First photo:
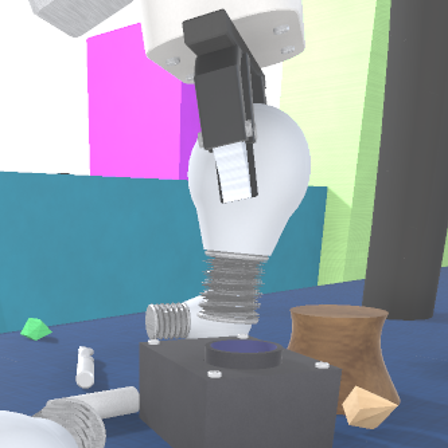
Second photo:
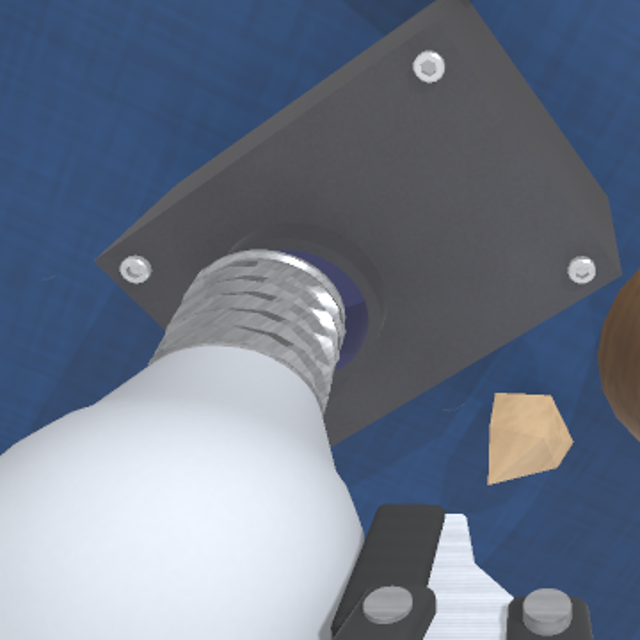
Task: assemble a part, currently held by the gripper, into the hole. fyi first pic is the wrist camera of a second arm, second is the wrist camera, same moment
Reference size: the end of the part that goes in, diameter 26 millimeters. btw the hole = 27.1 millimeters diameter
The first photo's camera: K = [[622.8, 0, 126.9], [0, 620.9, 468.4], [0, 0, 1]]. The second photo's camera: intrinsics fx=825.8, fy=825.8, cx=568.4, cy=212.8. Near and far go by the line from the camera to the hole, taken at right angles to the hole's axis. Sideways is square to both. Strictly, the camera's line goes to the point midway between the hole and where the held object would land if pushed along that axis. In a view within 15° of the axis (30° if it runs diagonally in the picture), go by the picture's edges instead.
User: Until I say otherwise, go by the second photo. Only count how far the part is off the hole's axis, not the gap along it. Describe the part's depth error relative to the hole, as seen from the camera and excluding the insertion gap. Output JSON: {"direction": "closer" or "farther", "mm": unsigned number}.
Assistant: {"direction": "closer", "mm": 6.0}

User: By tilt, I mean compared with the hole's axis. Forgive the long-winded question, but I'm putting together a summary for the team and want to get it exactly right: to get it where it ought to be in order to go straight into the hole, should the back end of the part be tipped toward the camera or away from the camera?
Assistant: Toward

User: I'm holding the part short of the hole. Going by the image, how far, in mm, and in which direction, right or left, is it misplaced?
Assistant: 3.9 mm, left

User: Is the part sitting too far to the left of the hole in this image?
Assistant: Yes

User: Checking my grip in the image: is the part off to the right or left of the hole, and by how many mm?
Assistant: Left, 3.9 mm

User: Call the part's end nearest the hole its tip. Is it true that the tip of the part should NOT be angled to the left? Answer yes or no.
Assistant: yes

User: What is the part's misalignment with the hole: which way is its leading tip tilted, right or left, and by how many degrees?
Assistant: Left, 5 degrees
